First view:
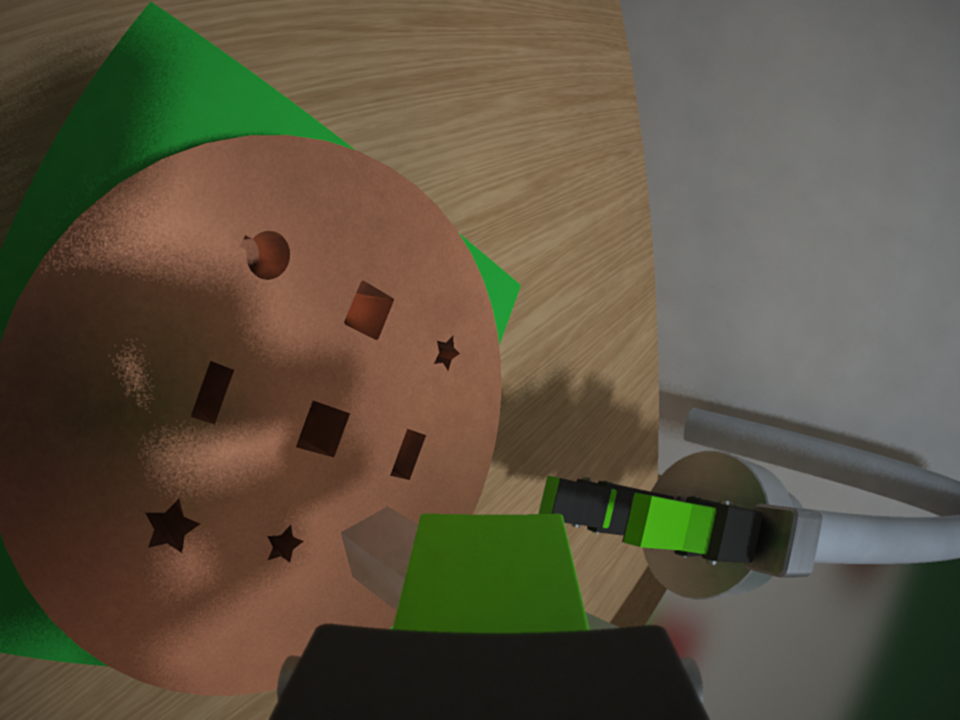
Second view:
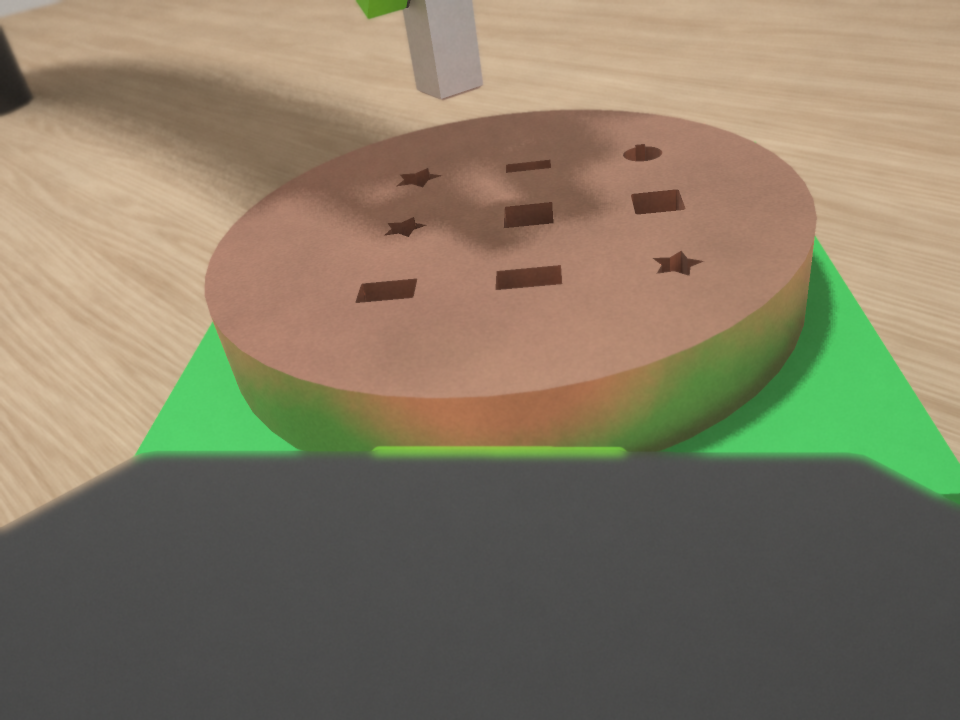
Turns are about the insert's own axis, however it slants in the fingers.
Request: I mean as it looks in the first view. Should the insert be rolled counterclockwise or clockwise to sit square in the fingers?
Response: Clockwise
